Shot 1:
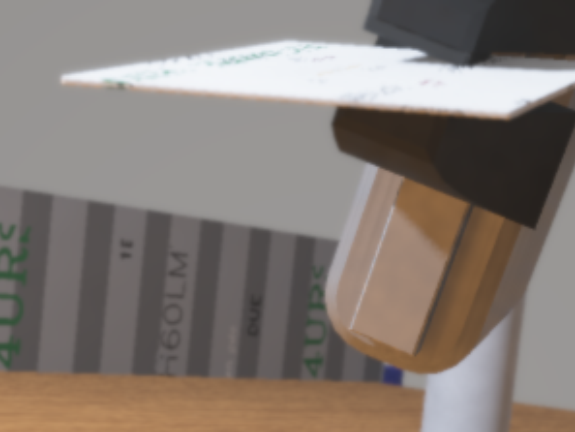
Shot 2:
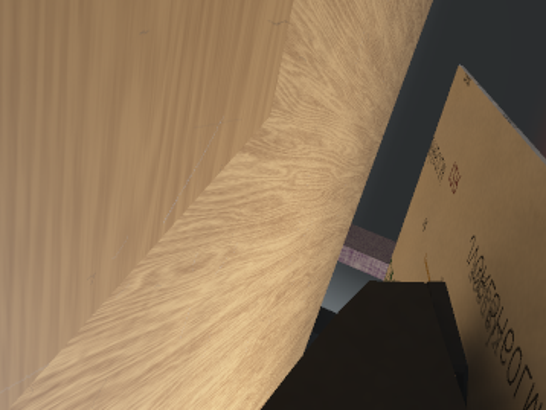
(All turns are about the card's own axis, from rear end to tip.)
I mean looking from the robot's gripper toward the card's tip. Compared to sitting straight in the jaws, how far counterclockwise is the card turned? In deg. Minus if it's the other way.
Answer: -16
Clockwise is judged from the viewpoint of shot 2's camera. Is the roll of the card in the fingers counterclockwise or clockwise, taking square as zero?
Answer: clockwise
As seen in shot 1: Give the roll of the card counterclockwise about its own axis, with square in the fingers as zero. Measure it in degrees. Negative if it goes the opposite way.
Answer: 16
